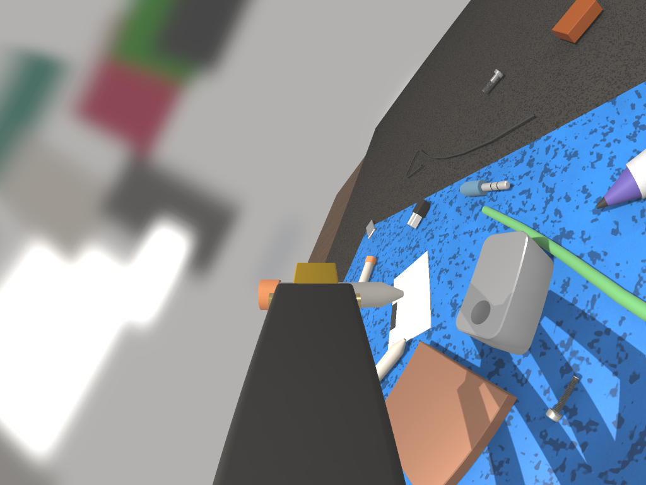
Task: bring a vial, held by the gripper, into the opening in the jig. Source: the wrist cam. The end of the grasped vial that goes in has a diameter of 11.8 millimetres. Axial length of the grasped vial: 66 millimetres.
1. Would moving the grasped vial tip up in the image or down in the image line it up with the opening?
Up

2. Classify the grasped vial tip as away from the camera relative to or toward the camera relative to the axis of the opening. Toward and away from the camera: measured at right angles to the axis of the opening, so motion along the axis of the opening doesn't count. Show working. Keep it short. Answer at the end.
Tip at (402, 293), opening at (480, 312)
Gap along the axis ≈ 37.2 mm
Pushed straight in, it lands at (455, 321)
Its miss has a component of 17.7 px away from the camera
Scale that way ≈ 1.27 px/mm
Offset = 17.7 / 1.27 = 13.9 mm
=> Away

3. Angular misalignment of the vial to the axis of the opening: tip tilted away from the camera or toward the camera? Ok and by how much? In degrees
Toward, 7°

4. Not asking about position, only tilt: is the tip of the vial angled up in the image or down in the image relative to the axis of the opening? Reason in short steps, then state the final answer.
Tip at (402, 293)
50 mm back along its center line: (295, 295)
If it were straight, that would be at (308, 243)
The difference has a component of 53.9 px down in the image
At about 2.26 px/mm, that's 53.9 / 2.26 = 23.8 mm
Its back end leans asin(23.8 / 50) = 28° that way, so its tip points up in the image
=> Up

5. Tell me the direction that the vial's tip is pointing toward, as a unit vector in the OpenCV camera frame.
[1.00, 0.00, 0.00]

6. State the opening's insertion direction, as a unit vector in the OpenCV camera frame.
[0.87, 0.47, 0.15]
